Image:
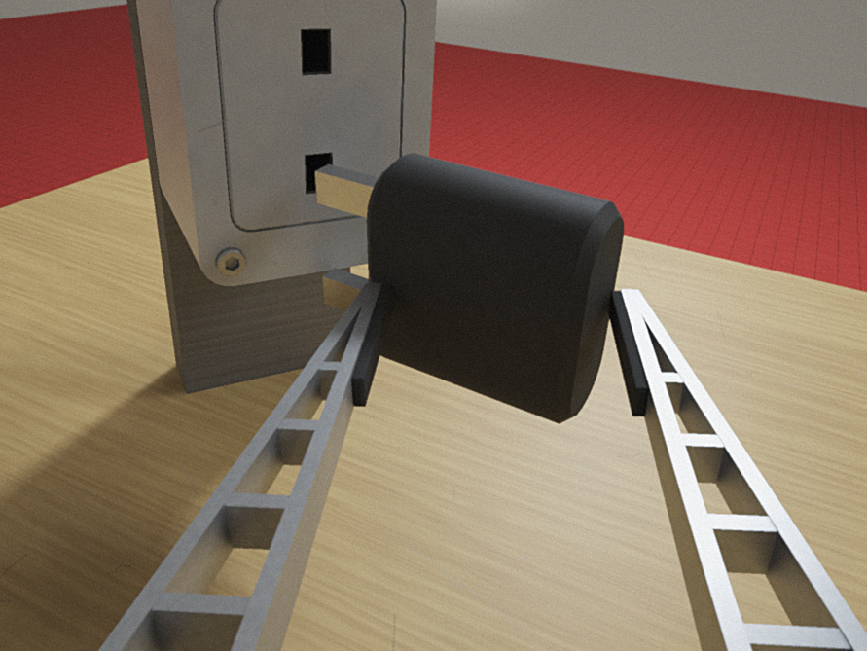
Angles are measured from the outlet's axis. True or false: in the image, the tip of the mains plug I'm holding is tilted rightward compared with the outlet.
False
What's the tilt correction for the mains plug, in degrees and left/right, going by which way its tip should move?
32.9° right
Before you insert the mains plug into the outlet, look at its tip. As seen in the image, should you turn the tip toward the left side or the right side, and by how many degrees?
The right side, 32.9 degrees
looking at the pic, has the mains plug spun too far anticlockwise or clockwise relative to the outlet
anticlockwise
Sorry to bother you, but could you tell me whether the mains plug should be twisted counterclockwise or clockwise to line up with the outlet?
Clockwise
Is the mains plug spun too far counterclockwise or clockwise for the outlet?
Counterclockwise
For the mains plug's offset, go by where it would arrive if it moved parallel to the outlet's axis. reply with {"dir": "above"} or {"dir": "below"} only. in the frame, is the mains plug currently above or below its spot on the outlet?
{"dir": "below"}
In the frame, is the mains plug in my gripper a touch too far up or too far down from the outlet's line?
down
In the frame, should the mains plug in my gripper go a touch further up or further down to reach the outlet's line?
up
